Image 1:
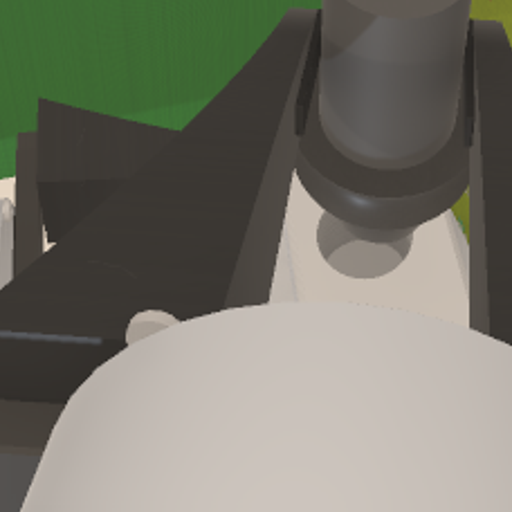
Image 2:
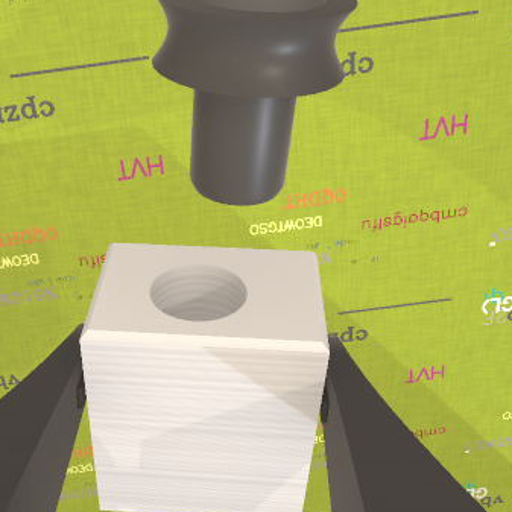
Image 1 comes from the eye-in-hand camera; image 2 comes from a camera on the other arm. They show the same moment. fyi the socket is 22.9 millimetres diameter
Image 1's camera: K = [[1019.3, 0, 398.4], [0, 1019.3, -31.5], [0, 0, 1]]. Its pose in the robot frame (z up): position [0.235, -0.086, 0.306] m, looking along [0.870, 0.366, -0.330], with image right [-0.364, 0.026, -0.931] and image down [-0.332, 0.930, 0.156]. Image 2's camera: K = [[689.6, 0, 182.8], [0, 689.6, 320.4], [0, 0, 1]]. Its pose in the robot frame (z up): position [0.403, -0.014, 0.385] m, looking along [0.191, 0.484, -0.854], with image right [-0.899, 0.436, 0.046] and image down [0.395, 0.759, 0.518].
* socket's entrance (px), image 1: [364, 233]
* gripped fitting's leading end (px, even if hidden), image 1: [380, 203]
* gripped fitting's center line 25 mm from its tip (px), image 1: [385, 143]
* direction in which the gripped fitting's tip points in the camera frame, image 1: [-0.05, 0.65, 0.76]
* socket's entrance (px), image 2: [198, 291]
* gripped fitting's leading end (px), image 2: [236, 185]
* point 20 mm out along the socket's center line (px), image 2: [199, 216]
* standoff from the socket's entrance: 27 mm
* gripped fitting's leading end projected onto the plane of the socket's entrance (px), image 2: [230, 288]
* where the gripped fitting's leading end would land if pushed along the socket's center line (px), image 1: [379, 260]

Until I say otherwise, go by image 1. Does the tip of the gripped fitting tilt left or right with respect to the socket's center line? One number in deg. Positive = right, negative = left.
-2

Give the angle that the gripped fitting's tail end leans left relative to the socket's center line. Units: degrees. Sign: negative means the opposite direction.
-2

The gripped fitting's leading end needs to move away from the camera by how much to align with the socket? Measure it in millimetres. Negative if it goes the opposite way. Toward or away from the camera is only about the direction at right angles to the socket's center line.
7

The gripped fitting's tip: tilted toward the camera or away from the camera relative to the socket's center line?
away

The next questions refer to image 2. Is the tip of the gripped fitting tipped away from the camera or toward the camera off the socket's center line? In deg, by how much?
toward, 1°

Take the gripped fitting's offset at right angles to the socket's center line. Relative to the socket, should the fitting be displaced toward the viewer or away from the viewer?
Toward the viewer

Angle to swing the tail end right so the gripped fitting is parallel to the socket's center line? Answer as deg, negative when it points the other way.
-2

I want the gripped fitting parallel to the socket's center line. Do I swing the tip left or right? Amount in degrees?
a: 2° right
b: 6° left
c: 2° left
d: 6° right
a
